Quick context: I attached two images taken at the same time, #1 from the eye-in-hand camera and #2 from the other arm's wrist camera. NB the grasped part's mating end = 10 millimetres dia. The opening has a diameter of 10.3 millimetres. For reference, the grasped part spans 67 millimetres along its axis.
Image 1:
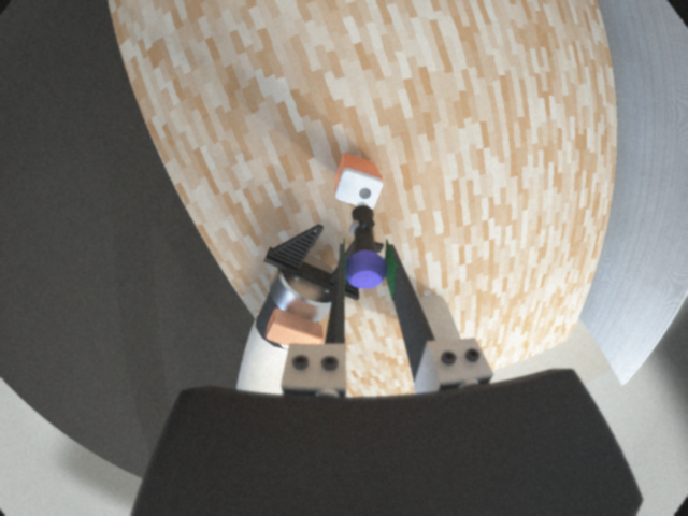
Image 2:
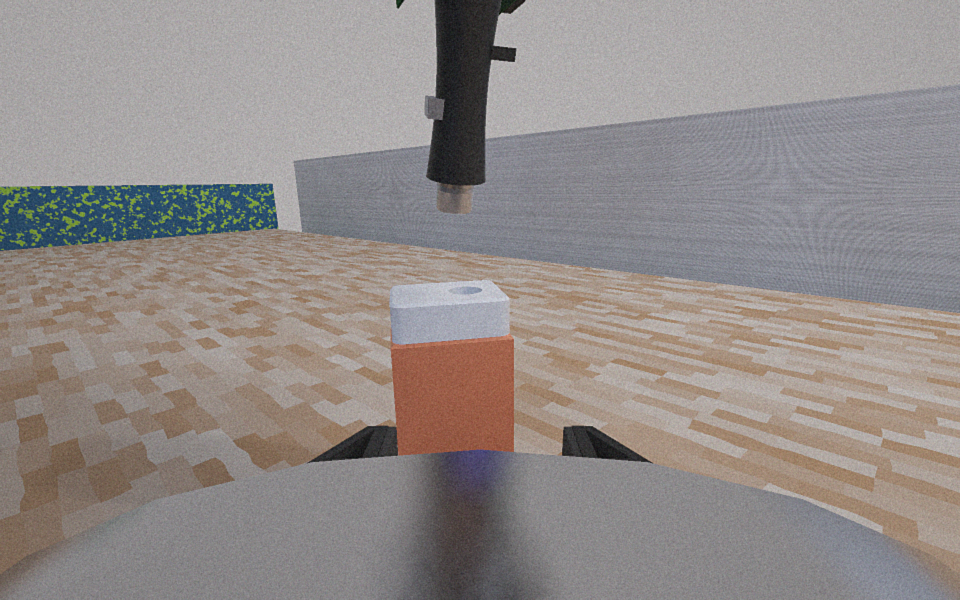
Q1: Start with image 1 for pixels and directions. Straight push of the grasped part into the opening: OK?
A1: No. Swing the grasped part's tail end 4° to the right and 14° toward the viewer, pivoting on its tip. Shift the grasped part 4.3 mm to the right and 1.3 mm toward the viewer. Then slide it straight in.
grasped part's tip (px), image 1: [362, 206]
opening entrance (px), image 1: [365, 193]
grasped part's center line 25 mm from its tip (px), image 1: [363, 229]
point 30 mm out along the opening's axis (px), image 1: [368, 207]
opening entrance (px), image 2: [465, 290]
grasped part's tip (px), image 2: [454, 209]
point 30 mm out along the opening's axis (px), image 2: [462, 188]
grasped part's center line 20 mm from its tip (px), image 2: [458, 133]
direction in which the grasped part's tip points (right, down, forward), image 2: [-0.09, 0.88, 0.47]
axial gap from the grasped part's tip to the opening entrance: 24.4 mm
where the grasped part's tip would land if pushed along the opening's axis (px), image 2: [456, 293]
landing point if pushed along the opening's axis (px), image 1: [360, 195]
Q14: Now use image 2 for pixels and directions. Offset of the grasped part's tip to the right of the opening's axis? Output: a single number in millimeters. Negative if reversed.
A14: -2.6
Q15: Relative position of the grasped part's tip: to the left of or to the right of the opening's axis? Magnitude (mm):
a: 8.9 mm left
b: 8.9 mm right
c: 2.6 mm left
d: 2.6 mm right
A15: c
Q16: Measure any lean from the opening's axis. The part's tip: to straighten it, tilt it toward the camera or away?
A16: Toward, by 14°.
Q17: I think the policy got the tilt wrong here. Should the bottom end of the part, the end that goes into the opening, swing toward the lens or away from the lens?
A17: toward
